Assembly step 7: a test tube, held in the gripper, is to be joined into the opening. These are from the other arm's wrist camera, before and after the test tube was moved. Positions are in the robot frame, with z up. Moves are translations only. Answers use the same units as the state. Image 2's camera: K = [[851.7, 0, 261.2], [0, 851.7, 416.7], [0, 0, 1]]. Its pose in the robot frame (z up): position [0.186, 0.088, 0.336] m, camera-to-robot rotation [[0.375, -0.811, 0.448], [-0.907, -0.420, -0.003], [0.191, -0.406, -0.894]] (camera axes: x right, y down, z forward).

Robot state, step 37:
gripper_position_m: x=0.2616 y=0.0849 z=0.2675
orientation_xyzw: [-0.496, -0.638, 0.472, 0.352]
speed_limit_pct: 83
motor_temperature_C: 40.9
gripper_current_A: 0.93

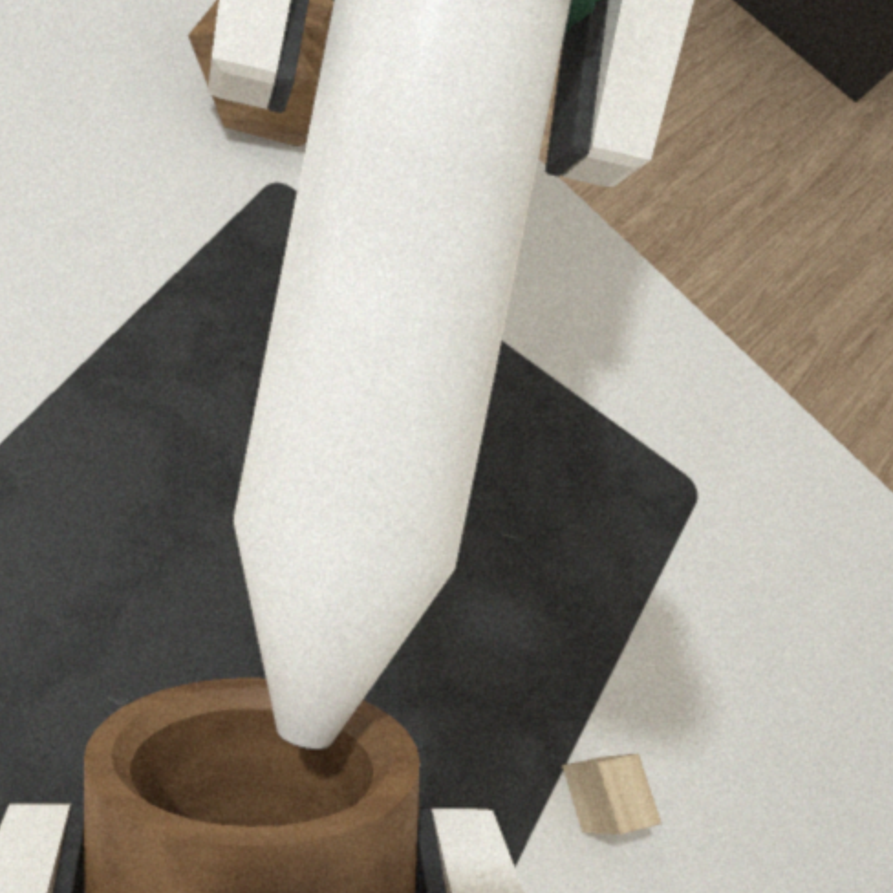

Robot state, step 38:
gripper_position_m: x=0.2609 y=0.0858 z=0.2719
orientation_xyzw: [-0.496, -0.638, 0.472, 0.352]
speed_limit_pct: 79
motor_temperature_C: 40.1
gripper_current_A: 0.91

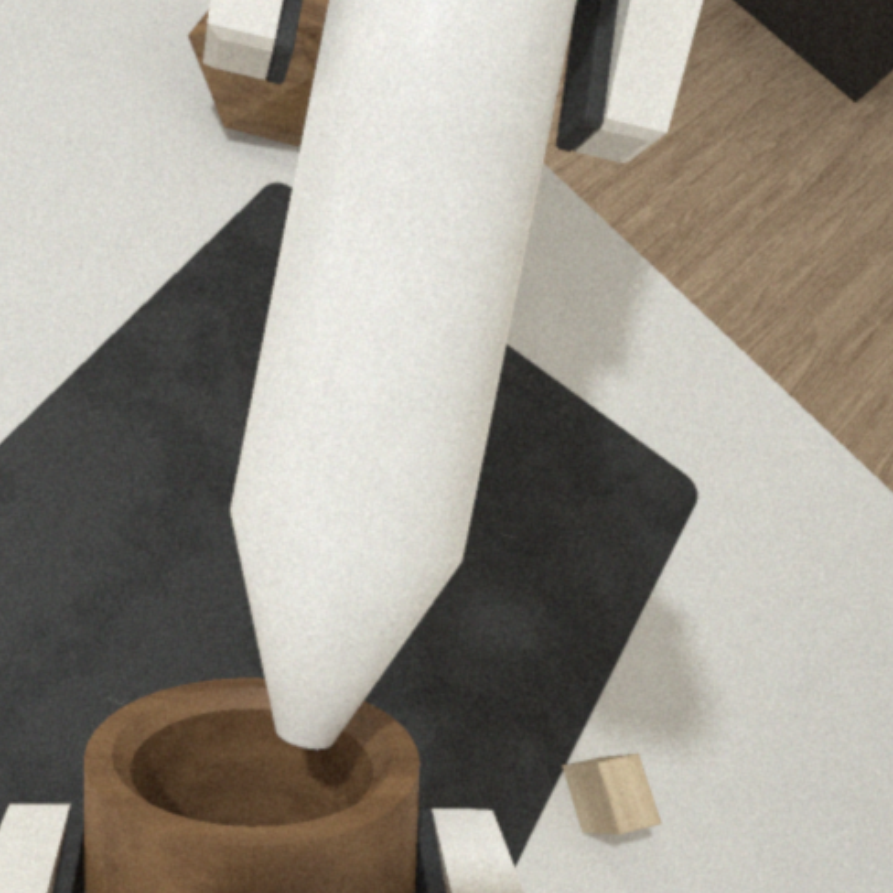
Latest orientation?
[-0.496, -0.638, 0.472, 0.352]
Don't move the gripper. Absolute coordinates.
x=0.2609 y=0.0858 z=0.2719
